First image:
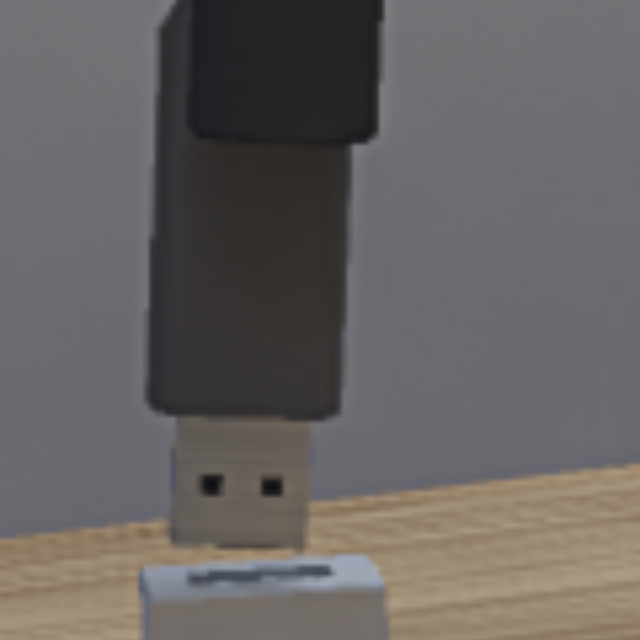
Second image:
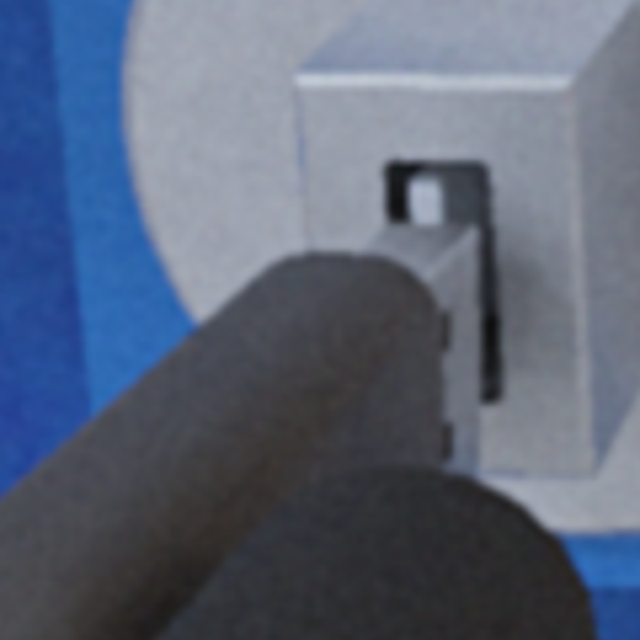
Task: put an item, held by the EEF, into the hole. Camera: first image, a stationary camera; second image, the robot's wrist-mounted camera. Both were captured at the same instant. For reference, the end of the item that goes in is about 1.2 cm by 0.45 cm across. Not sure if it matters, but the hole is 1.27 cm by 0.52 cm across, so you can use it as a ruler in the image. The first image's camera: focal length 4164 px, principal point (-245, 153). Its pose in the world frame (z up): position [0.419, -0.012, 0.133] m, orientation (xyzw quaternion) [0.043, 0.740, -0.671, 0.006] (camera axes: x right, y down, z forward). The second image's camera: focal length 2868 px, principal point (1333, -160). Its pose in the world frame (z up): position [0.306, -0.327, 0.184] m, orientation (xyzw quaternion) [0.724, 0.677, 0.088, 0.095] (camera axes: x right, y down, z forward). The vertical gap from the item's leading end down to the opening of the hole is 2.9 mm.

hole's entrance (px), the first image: (259, 574)
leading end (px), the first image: (237, 544)
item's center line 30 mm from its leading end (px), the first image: (250, 209)
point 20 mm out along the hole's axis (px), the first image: (247, 352)
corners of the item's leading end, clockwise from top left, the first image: (168, 536), (302, 541), (307, 551), (170, 547)
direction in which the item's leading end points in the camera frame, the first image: [-0.03, 0.99, 0.11]
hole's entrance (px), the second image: (444, 283)
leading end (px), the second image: (433, 345)
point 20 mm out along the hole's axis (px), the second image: (298, 479)
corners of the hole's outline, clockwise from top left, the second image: (381, 158), (490, 160), (505, 404), (398, 403)
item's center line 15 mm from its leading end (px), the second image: (325, 466)
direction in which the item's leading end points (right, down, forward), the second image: [-0.01, -0.17, 0.99]
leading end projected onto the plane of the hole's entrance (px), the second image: (451, 319)
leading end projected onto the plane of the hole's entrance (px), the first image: (239, 576)
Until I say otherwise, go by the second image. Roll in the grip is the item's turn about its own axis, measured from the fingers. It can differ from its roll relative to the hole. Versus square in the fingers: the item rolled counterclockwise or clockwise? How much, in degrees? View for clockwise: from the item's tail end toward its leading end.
0°
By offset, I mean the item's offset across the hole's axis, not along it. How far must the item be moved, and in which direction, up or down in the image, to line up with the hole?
1.9 mm up
